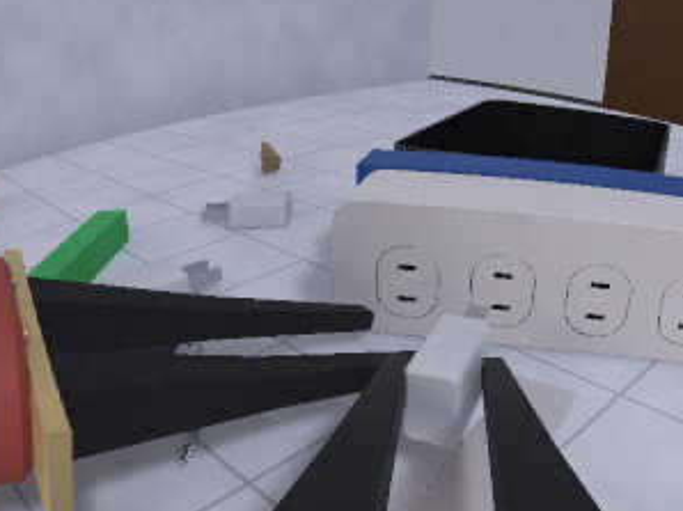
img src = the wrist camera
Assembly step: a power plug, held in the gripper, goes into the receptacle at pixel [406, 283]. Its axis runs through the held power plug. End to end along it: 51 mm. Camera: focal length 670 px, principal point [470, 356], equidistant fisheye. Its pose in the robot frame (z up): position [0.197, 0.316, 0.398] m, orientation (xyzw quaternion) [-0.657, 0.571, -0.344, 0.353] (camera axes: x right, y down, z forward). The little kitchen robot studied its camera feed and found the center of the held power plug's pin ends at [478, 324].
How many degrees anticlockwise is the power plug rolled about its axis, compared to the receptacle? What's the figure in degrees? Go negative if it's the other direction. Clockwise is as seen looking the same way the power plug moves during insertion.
0
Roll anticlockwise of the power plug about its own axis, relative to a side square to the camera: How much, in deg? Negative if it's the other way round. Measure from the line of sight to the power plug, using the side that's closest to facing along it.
23
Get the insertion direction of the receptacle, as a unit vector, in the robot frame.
[1.00, 0.00, 0.00]
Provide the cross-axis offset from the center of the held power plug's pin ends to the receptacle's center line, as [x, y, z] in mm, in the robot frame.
[0.0, 29.3, -0.8]
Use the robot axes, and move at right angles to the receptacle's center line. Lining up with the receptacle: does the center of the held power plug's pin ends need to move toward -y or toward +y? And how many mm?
29.3 mm +y
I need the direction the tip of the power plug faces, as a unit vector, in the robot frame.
[0.99, -0.15, 0.00]
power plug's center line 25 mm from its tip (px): [457, 362]
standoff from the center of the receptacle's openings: 28.1 mm
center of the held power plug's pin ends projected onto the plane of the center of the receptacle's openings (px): [486, 288]
